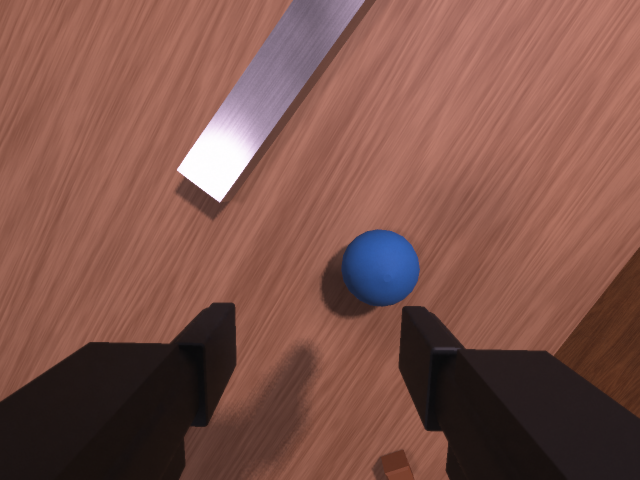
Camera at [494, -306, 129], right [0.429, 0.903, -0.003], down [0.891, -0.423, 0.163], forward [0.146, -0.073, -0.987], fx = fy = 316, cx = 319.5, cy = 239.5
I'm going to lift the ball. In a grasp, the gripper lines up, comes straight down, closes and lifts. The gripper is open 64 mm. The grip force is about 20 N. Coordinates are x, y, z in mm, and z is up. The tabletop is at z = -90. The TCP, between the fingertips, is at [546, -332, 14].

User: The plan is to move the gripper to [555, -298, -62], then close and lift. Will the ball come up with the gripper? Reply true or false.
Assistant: true
